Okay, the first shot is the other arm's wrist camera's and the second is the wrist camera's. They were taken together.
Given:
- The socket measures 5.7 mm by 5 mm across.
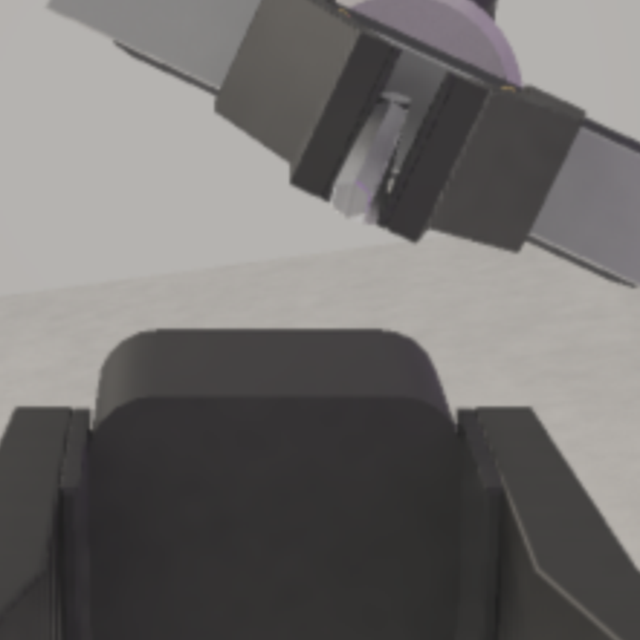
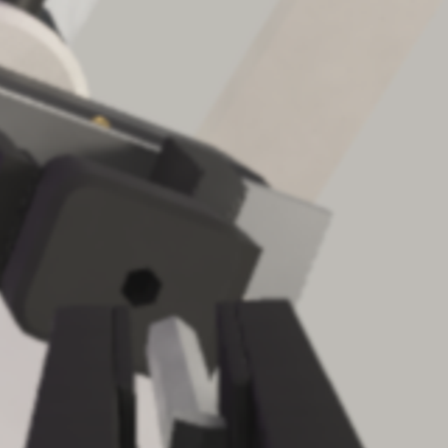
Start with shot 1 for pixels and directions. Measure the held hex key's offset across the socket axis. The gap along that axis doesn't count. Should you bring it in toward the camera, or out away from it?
Out away from it
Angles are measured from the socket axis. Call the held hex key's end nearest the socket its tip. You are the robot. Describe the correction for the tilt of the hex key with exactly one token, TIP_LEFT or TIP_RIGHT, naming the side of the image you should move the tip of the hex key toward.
TIP_RIGHT
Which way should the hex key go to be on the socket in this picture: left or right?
left
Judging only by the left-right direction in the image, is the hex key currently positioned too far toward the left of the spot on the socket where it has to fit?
No
